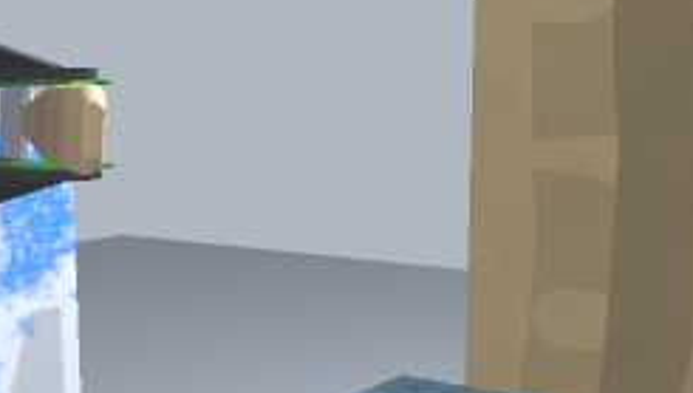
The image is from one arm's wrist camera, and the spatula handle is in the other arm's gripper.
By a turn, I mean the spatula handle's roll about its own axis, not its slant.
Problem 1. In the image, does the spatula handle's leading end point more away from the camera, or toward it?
toward
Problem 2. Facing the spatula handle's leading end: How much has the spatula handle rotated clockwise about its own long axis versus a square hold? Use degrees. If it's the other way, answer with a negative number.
6
